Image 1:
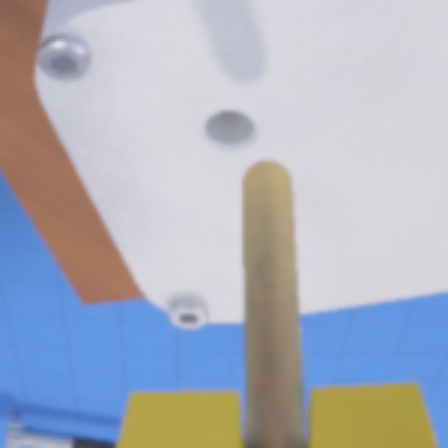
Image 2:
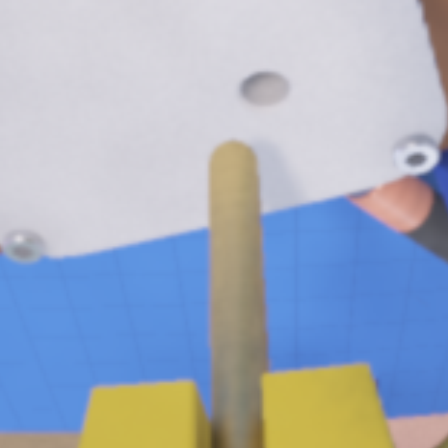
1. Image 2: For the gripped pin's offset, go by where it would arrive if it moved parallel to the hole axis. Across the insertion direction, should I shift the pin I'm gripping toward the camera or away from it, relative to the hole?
I should shift it toward the camera.
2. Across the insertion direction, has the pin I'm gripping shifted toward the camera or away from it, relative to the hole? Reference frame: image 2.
It has shifted away from the camera.
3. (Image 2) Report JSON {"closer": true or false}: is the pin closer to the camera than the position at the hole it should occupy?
{"closer": false}
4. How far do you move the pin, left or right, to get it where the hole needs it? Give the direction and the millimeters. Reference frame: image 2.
4.2 mm right
